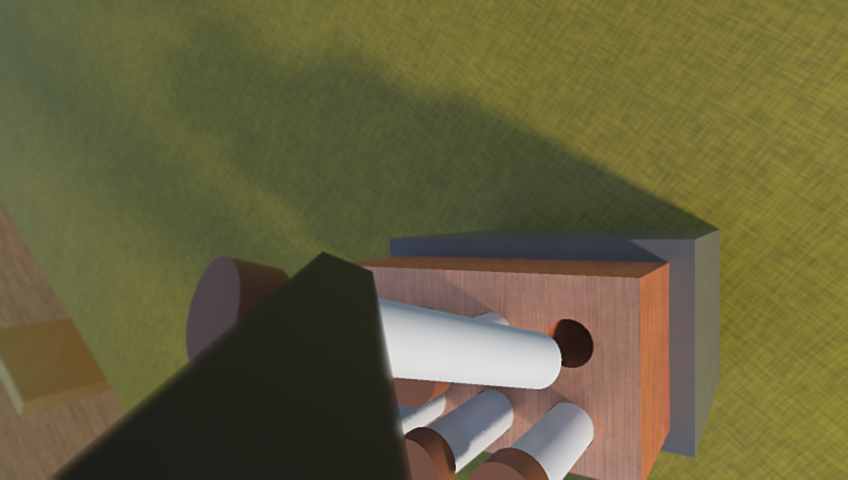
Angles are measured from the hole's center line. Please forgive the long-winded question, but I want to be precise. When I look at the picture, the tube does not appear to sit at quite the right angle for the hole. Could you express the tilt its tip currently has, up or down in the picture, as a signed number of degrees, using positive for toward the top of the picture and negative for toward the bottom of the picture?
-16°

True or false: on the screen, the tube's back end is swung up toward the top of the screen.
True

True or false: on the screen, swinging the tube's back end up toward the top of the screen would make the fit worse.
True

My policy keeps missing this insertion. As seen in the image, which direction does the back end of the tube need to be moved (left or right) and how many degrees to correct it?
Right, 13 degrees

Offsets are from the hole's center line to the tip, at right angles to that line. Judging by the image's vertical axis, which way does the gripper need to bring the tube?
Down

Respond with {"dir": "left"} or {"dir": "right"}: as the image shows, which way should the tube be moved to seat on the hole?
{"dir": "left"}

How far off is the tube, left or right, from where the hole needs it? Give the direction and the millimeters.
0.6 mm right
